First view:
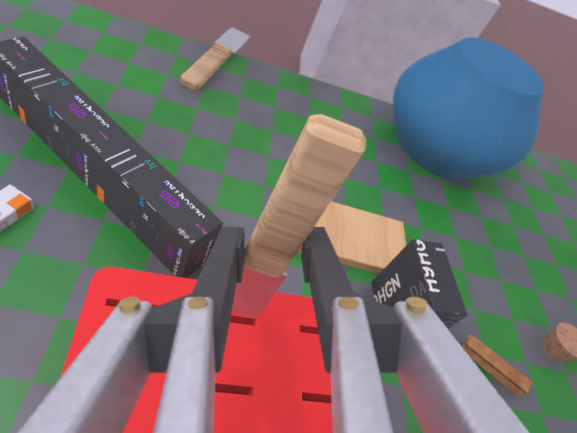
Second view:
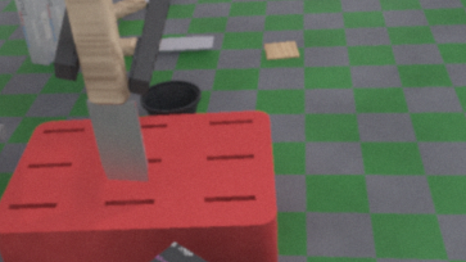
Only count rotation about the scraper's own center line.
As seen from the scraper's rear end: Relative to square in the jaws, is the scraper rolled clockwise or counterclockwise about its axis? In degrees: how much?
Clockwise, 10.6 deg
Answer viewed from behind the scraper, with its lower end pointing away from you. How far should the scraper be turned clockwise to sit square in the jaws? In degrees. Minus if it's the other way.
-10.6
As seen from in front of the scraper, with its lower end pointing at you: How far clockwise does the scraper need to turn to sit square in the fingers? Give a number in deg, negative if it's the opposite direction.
10.6
